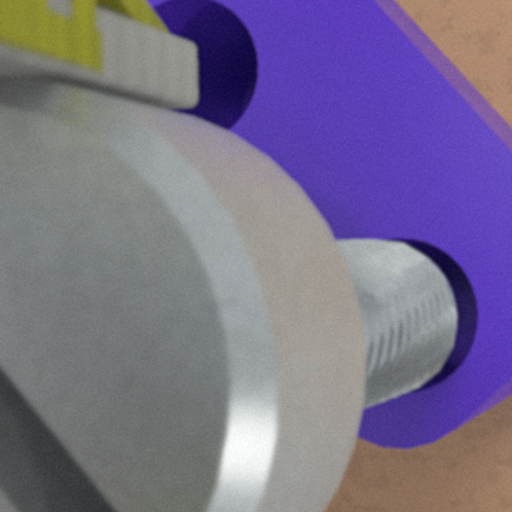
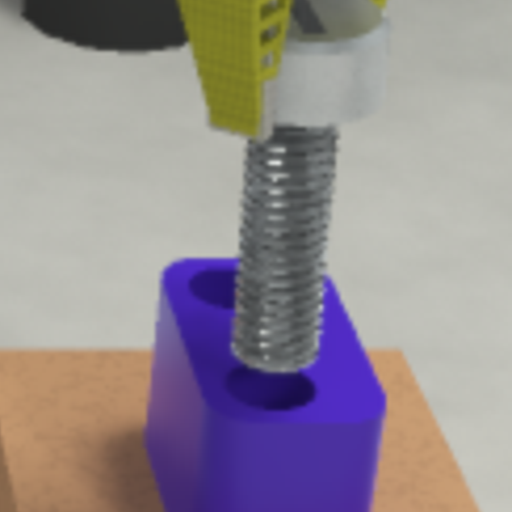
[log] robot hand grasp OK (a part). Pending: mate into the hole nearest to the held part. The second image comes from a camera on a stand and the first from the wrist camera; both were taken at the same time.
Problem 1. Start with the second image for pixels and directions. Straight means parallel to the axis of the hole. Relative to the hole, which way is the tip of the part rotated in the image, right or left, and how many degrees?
Right, 2 degrees
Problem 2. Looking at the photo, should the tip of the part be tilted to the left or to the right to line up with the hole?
To the left.
